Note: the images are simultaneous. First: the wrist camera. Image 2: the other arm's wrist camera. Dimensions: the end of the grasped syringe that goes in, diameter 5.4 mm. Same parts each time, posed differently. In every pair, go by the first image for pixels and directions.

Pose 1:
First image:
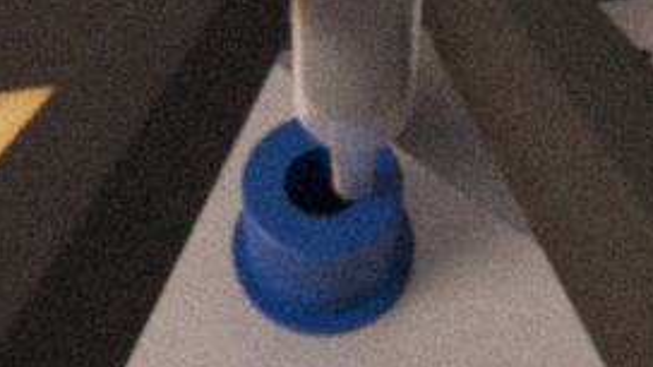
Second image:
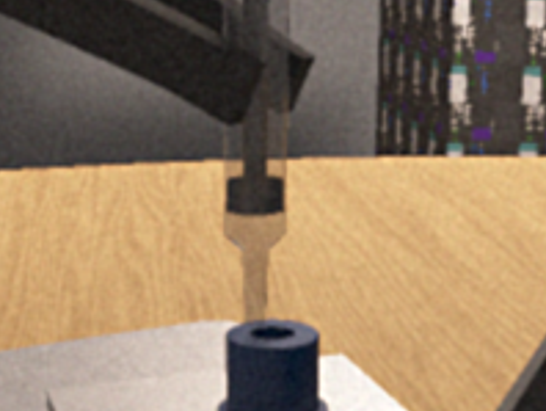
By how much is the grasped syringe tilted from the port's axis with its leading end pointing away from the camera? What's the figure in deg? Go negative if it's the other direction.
0

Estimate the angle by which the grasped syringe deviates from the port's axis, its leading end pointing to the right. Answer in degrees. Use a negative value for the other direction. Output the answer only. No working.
0
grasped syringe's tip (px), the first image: [352, 182]
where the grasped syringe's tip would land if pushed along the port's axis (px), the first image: [352, 194]

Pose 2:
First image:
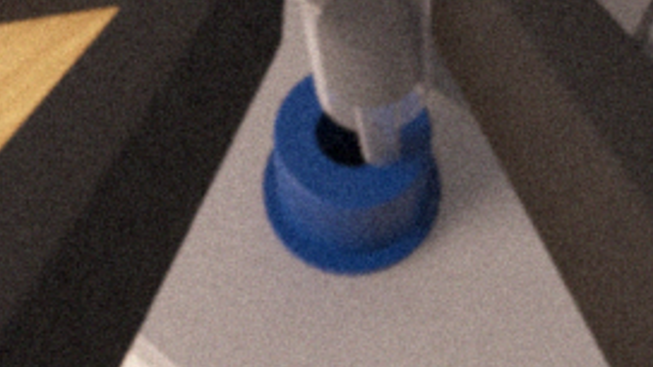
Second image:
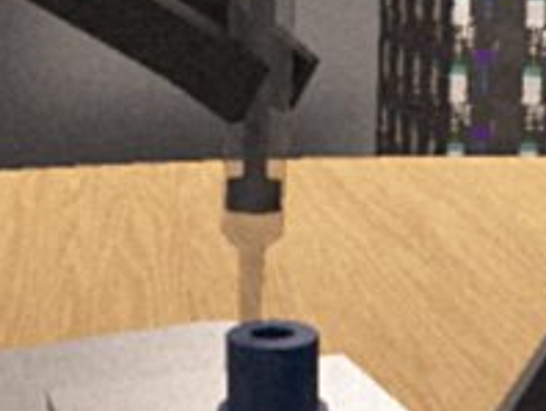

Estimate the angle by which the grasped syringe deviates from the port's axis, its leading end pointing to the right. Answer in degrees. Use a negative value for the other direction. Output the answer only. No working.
4
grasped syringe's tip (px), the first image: [381, 149]
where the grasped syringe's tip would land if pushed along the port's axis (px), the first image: [381, 157]

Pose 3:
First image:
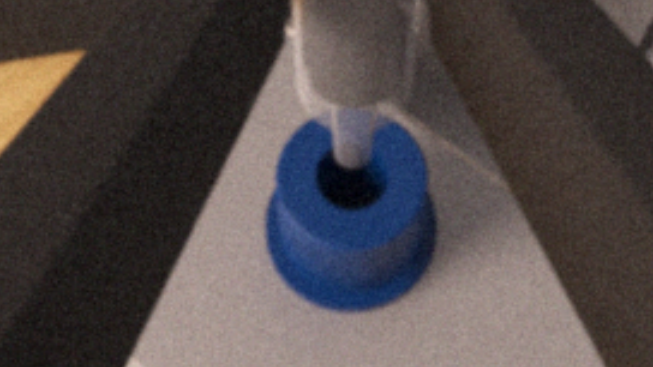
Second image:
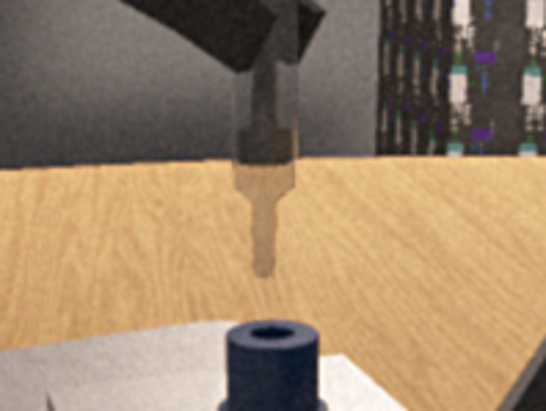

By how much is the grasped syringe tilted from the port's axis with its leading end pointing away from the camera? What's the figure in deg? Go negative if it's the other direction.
0

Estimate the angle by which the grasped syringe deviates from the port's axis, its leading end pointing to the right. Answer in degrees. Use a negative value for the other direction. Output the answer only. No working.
0
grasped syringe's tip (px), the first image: [353, 151]
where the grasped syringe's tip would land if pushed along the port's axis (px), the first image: [352, 190]
